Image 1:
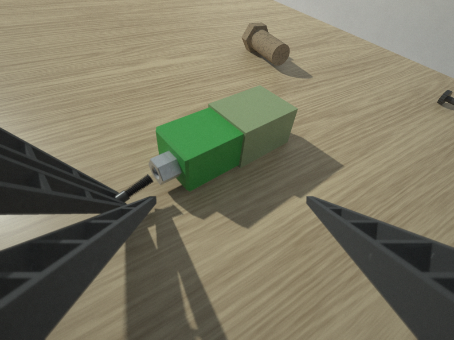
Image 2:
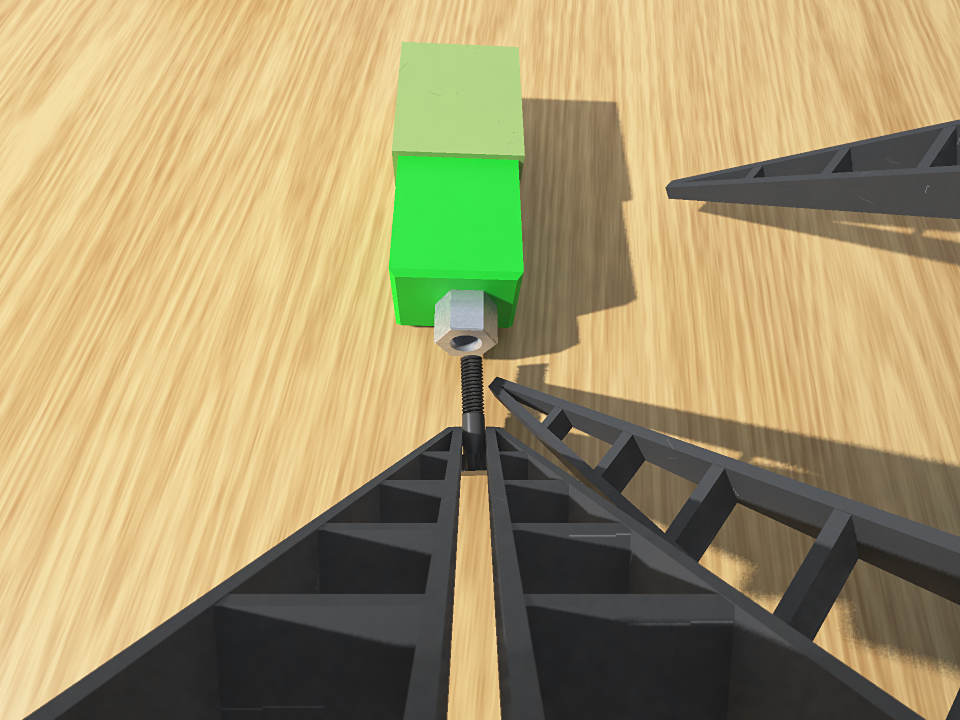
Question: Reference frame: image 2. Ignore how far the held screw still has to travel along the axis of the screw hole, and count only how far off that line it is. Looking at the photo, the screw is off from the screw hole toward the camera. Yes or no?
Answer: No
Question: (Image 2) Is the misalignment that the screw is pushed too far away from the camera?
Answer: Yes
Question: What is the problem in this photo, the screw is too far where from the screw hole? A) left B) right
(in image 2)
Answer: B
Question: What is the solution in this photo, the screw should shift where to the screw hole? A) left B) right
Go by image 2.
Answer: A
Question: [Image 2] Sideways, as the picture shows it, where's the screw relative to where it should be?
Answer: Too far right
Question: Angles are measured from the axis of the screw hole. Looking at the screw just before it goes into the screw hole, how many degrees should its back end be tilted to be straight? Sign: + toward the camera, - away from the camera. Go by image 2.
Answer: +12°
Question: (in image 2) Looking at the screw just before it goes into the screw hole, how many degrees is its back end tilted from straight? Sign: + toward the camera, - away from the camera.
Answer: -12°
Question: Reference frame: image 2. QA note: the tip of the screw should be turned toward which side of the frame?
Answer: Right
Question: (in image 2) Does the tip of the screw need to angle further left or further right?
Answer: Further right
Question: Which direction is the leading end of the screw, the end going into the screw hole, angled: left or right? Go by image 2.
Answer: left
